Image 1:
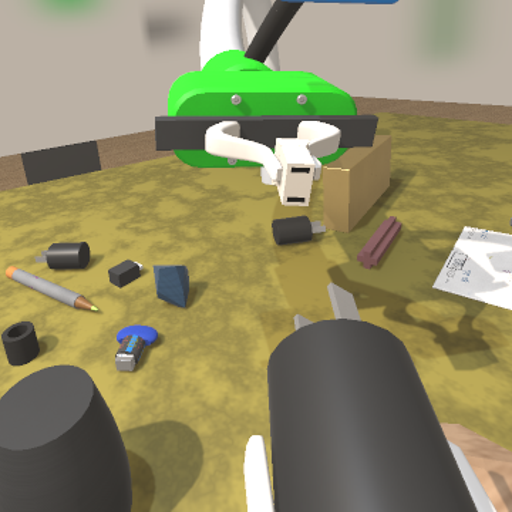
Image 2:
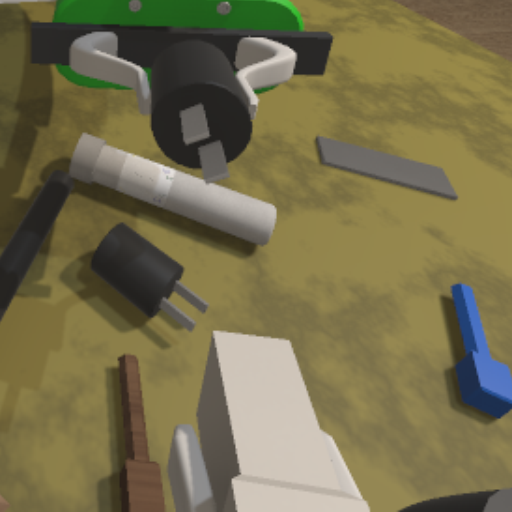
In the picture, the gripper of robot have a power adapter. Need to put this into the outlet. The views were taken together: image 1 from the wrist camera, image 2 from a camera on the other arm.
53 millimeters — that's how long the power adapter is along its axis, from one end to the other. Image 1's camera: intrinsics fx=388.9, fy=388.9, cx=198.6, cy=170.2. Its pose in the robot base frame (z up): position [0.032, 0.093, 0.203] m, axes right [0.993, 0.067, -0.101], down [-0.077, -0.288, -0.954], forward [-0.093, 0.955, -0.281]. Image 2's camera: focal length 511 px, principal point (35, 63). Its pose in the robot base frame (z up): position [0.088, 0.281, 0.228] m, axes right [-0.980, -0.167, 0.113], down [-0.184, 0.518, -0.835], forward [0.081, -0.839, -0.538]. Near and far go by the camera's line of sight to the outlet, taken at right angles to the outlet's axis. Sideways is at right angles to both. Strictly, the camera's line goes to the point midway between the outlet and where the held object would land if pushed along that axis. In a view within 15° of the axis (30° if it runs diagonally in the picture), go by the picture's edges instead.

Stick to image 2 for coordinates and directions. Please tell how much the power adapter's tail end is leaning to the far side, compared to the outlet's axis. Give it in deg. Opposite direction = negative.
2

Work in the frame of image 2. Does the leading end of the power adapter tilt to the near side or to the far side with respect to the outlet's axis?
near side

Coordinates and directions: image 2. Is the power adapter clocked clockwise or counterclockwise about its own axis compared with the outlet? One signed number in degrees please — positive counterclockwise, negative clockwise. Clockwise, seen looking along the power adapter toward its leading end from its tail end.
-30

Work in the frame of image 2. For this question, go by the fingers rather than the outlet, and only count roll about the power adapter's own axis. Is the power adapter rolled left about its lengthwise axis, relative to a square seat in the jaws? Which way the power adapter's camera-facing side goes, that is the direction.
yes

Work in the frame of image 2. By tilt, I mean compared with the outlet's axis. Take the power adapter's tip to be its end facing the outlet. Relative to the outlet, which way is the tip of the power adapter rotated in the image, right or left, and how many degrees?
Left, 3 degrees

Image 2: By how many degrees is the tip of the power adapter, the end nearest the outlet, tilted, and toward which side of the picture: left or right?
3° to the left

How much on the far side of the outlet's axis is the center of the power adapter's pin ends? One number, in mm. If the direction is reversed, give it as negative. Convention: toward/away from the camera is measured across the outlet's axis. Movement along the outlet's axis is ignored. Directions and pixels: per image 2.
3.2

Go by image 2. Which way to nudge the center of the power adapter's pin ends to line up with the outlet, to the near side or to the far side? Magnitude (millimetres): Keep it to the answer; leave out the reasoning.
near side, 3.2 mm

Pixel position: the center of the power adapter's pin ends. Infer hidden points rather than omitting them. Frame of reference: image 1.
(321, 304)

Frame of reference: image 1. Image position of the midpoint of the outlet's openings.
(298, 185)

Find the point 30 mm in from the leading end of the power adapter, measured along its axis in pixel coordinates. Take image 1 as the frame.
(351, 432)

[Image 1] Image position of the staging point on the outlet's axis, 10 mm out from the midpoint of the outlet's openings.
(303, 198)

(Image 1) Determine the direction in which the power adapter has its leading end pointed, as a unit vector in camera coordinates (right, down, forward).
[0.11, -0.44, 0.89]

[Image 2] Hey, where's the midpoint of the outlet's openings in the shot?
(240, 379)

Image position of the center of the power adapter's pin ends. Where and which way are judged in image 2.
(206, 159)

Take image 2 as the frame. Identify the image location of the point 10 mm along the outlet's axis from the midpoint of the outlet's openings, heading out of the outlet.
(227, 321)

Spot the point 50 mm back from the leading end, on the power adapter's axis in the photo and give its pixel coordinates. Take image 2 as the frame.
(192, 81)

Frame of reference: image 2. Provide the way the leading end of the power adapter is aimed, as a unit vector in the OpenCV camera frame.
[-0.20, 0.36, -0.91]

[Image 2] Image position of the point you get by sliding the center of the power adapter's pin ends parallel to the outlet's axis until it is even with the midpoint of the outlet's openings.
(272, 391)

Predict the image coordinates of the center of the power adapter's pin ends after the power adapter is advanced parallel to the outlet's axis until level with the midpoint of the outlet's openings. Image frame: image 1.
(285, 188)
